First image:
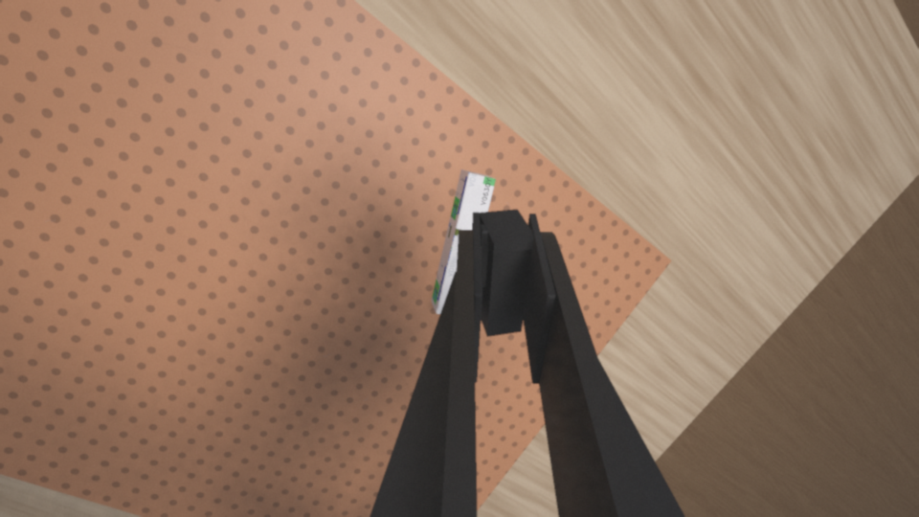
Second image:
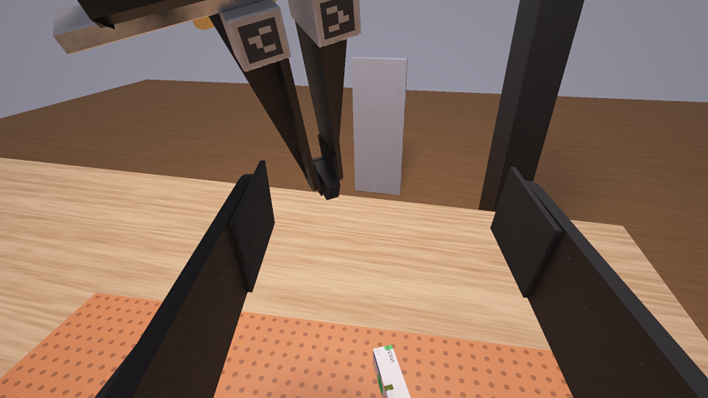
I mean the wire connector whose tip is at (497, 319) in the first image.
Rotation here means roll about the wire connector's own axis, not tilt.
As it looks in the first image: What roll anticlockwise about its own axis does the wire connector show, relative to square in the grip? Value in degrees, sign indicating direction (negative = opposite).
+13
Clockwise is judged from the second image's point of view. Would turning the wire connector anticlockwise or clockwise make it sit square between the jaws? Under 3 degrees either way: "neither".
Anticlockwise
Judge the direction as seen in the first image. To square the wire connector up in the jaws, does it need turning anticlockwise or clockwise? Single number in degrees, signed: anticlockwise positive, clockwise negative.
-13
